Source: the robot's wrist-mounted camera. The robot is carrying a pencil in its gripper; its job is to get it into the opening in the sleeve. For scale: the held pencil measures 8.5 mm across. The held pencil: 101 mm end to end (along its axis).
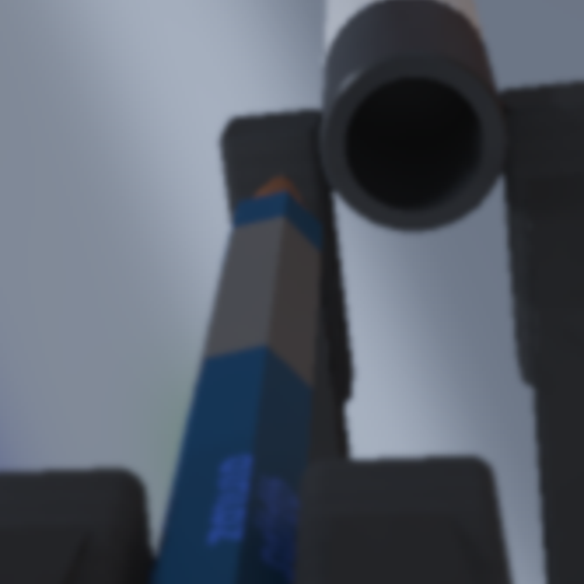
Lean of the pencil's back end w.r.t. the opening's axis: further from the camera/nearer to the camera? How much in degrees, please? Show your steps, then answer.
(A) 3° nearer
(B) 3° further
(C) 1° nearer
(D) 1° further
If it were straight, the pencil would be seen about 19° from end-on
It's seen about 16° from end-on
Its back end leans 19 - 16 = 3° nearer to the camera, so its leading end points further from the camera
So: A

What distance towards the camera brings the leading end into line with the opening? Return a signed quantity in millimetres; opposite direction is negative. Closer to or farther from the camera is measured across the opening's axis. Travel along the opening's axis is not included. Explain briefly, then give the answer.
Leading end at (282, 176), opening at (414, 145)
Gap along the axis ≈ 2.2 mm
Pushed straight in, it lands at (283, 169)
Its miss has a component of 24.6 px further from the camera
Scale that way ≈ 10.0 px/mm
Offset = 24.6 / 10.0 = 2.5 mm
So: +2.5
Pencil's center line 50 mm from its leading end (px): (252, 378)
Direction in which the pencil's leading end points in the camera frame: [0.00, -0.41, 0.91]
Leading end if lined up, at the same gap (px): (415, 152)
